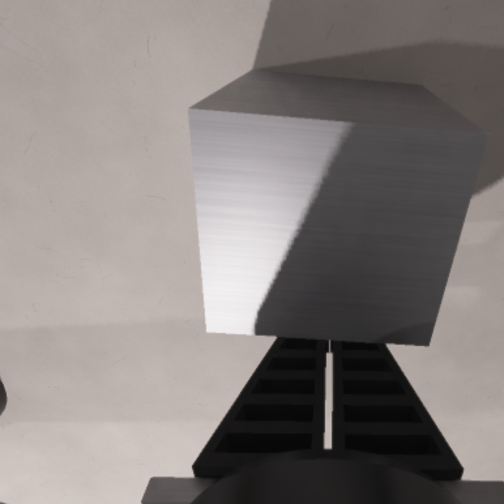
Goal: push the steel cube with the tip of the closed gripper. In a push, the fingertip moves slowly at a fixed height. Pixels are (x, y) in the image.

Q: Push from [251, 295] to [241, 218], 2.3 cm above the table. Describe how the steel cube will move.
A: It slides, and turns clockwise by about 15° (seen from above).
